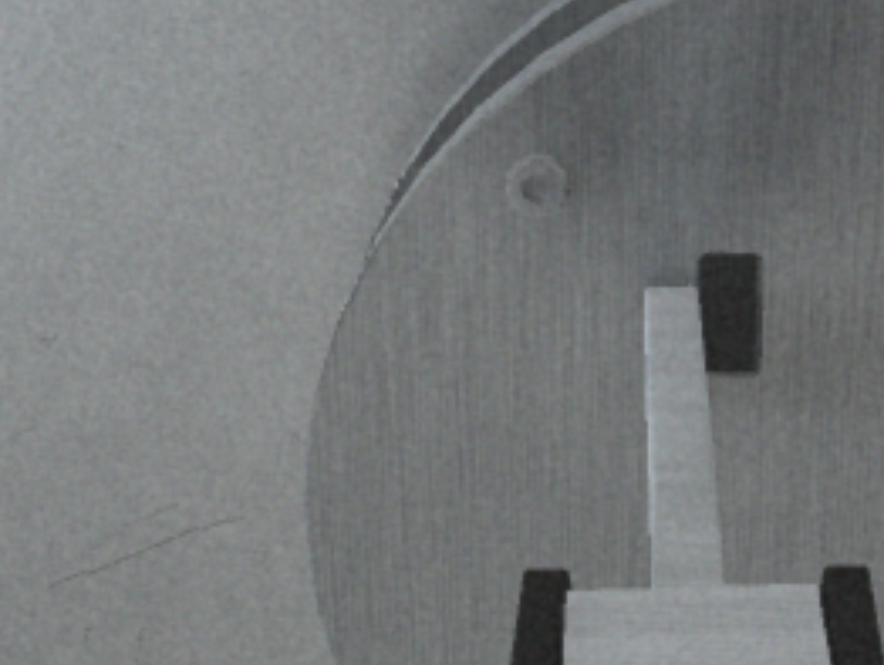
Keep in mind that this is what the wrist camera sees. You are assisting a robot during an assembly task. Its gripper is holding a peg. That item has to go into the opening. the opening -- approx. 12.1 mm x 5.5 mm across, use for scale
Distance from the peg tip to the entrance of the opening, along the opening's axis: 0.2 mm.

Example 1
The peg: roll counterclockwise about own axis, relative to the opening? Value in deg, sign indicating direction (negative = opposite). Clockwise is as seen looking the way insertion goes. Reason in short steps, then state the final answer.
Across its tip, its midline runs from (650, 341) to (692, 340)
Matched to the opening, that would run from (650, 340) to (692, 340)
So it's rolled about 2° counterclockwise
Final answer: 2
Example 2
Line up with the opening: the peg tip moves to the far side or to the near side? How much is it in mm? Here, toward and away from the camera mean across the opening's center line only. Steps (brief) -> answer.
Tip at (671, 340), opening at (729, 316)
Gap along the axis ≈ 0.2 mm
Pushed straight in, it lands at (671, 339)
Its miss has a component of 22.4 px to the far side
Scale that way ≈ 9.79 px/mm
Offset = 22.4 / 9.79 = 2.3 mm
Final answer: near side, 2.3 mm
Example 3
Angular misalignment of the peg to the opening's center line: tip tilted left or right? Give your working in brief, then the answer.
Tip at (671, 340)
50 mm back along its center line: (691, 661)
If it were straight, that would be at (667, 660)
The difference has a component of 23.2 px right
At about 14.75 px/mm, that's 23.2 / 14.75 = 1.6 mm
Its rear end leans asin(1.6 / 50) = 2° that way, so its tip points left
Final answer: left
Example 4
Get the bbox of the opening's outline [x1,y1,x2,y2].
[698, 255, 761, 375]
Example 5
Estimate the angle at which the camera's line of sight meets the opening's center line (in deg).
25°
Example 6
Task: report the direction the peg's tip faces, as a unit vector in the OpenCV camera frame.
[-0.04, -0.39, 0.92]
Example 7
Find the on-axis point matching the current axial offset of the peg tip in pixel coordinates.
(729, 317)
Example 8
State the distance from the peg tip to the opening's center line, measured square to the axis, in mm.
5.9 mm
